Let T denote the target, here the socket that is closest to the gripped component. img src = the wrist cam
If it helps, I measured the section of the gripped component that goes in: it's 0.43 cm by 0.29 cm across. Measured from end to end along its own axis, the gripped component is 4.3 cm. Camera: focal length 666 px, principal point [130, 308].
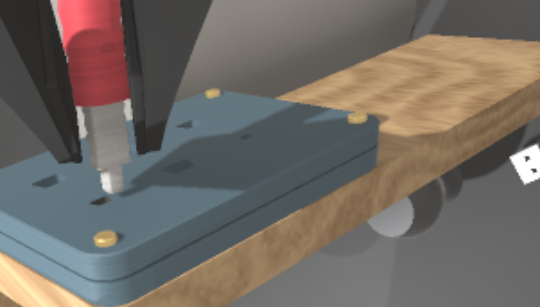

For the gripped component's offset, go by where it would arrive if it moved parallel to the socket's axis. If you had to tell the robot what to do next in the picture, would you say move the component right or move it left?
I'd say move it left.
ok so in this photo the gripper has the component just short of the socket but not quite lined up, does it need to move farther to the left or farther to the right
farther to the left
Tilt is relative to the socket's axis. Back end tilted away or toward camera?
away
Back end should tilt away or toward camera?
toward
